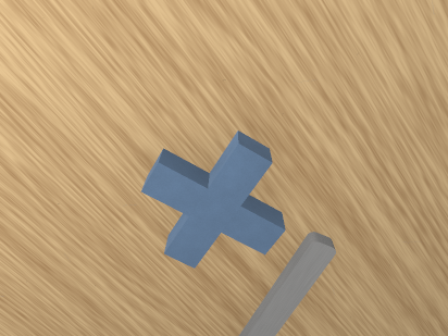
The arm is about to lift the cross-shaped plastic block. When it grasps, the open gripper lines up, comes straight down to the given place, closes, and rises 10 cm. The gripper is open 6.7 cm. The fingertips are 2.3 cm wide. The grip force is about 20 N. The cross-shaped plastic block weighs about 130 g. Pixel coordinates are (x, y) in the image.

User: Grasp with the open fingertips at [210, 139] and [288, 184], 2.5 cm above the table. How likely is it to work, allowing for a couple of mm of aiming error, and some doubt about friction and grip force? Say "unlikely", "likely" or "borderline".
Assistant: borderline
